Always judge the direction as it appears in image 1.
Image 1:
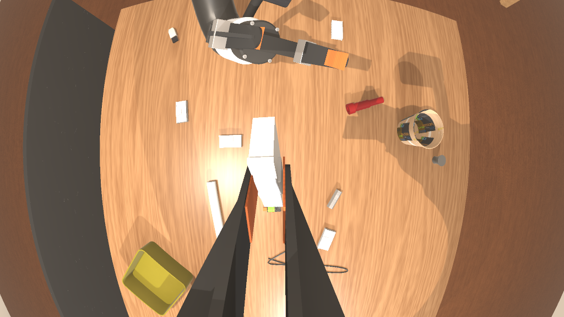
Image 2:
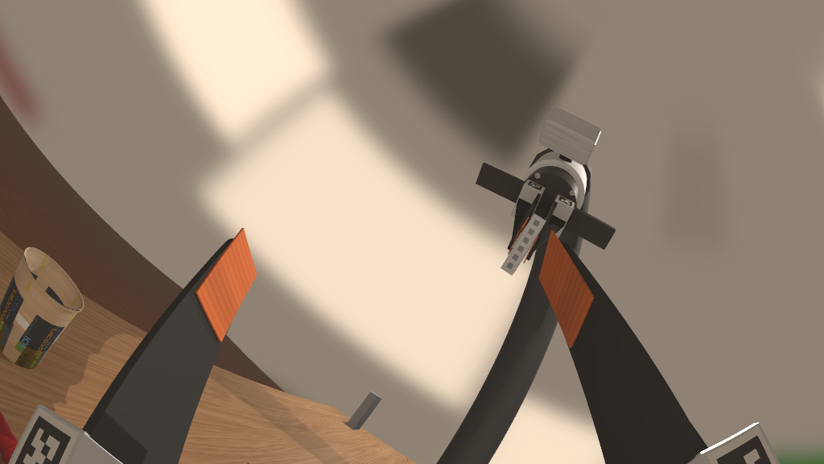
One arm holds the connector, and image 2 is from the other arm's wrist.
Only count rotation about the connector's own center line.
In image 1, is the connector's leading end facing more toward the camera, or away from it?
away
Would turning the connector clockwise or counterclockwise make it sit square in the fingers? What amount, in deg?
clockwise, 5 degrees
